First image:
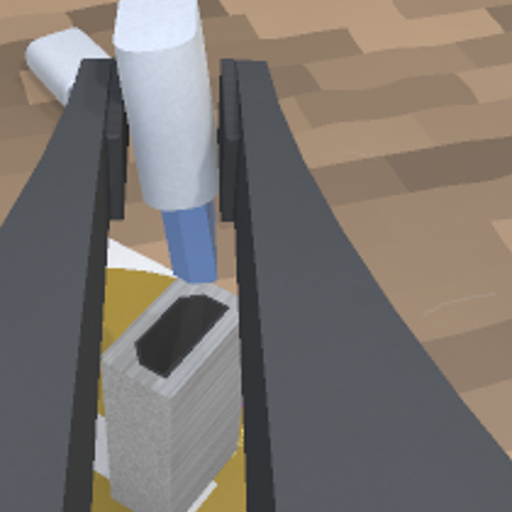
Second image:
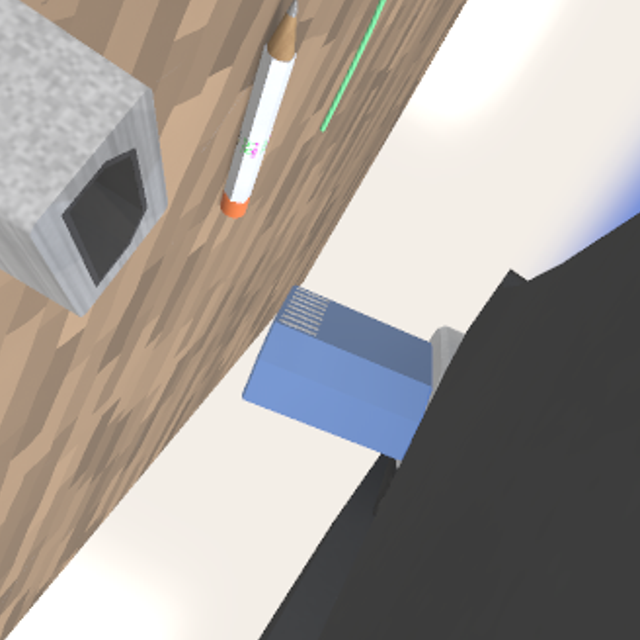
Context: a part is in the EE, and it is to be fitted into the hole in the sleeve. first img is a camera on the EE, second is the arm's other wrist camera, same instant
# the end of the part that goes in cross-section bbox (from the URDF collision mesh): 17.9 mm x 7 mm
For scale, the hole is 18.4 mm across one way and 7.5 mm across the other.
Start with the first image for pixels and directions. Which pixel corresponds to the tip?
x=195, y=248

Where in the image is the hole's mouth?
x=178, y=331

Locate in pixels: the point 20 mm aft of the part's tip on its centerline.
x=178, y=148

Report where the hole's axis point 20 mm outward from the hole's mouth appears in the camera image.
x=179, y=249

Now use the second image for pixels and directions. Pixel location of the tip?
x=271, y=332

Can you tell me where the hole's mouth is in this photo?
x=111, y=217

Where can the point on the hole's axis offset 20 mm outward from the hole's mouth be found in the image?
x=306, y=340

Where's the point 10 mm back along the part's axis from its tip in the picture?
x=366, y=371

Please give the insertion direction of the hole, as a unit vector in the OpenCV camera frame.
[-0.82, -0.54, -0.20]

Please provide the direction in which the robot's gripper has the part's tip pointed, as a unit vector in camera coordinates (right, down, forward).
[-0.89, -0.38, -0.24]

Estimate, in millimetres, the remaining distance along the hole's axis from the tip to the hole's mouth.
16.6 mm

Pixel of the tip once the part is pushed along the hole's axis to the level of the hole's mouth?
x=116, y=235

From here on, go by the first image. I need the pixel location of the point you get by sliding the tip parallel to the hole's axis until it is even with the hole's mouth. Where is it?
x=192, y=315

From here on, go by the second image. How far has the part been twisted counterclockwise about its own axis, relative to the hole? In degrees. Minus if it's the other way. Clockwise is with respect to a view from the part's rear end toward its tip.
34.6

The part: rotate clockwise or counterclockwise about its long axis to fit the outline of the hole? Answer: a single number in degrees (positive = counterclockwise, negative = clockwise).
-34.6

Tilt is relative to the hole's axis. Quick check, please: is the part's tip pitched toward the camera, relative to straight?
Yes

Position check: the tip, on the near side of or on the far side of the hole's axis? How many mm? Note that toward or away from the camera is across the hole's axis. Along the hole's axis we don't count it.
4.2 mm to the far side

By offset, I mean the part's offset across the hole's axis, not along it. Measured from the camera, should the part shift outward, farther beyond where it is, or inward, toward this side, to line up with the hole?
Inward

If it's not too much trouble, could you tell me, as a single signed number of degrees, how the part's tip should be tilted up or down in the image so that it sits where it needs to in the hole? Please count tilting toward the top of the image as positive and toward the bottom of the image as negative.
+10.2°

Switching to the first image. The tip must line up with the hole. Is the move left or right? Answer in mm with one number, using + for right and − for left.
-2.5

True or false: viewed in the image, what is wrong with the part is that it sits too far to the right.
True
